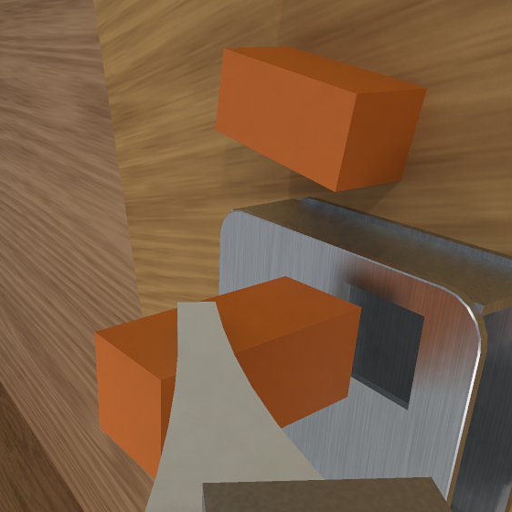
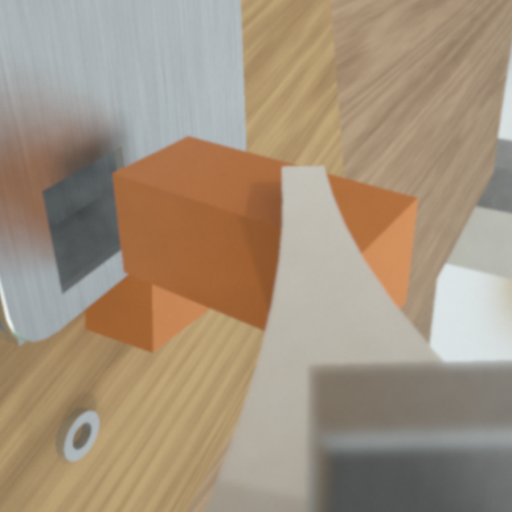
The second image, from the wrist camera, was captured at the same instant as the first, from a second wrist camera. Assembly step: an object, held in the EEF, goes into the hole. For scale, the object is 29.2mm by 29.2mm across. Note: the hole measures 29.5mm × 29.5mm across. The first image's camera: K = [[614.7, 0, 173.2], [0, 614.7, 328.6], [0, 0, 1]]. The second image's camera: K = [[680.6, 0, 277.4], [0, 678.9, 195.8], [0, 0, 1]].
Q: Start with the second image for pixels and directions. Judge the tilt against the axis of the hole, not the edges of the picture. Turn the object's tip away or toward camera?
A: toward
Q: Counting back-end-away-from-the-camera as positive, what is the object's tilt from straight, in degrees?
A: -4 degrees
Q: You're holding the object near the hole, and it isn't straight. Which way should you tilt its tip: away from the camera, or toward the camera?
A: toward
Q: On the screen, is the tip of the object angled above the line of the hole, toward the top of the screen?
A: Yes
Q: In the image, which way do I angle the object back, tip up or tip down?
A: Tip down
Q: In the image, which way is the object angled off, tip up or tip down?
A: Tip up
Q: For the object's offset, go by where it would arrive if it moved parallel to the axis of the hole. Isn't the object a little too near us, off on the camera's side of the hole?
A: No
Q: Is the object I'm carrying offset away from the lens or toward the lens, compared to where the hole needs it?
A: It's offset away from the lens.
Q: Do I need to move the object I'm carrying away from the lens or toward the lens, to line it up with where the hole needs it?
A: I need to move it toward the lens.
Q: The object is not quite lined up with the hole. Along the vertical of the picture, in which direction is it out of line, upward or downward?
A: Upward
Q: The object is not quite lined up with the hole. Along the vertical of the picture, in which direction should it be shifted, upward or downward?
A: Downward
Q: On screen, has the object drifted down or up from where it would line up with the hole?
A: Up
